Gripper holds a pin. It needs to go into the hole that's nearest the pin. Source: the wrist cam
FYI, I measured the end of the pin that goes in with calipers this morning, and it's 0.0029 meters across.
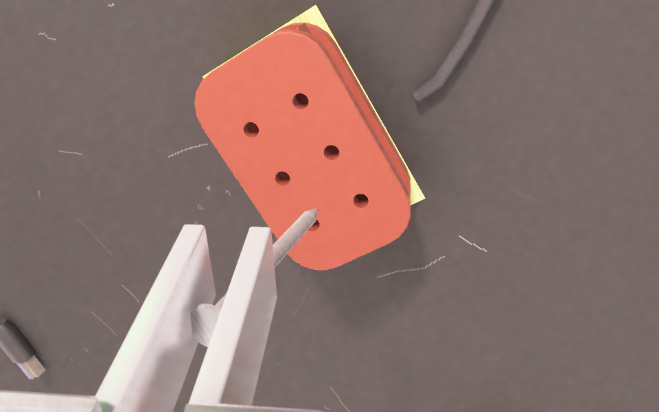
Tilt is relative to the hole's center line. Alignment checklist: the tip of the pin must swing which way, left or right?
left
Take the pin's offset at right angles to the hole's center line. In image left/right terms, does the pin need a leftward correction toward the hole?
Yes
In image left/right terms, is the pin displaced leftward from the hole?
No
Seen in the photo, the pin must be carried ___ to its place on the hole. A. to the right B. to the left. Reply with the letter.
B
